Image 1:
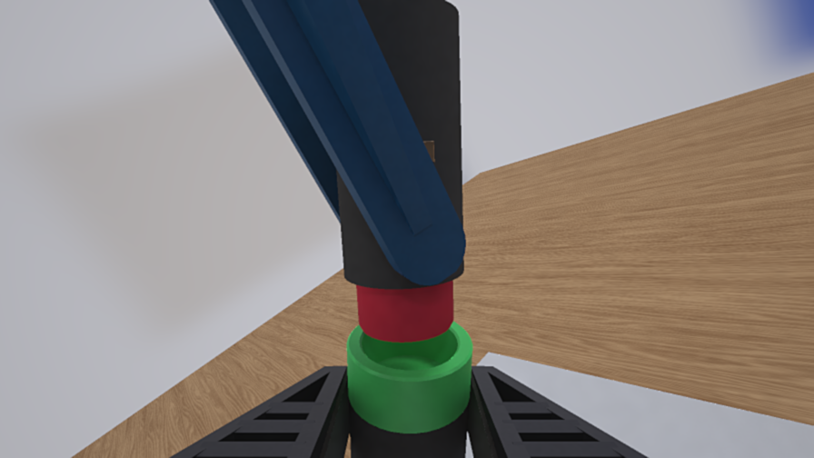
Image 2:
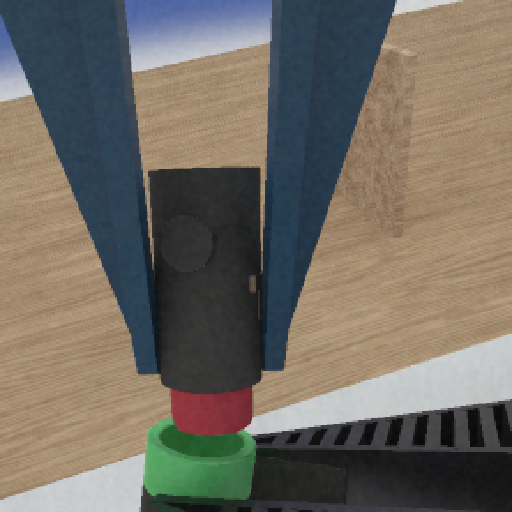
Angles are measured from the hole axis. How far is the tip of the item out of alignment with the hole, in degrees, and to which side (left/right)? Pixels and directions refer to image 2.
8 degrees, right

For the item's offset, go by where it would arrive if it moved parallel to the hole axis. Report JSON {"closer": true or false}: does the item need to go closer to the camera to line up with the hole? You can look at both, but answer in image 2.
{"closer": false}

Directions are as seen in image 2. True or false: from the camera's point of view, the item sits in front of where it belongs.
True

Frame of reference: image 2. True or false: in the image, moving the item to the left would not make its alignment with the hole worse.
True

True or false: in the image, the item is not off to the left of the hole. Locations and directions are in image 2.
True

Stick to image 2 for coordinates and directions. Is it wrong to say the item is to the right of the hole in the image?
No
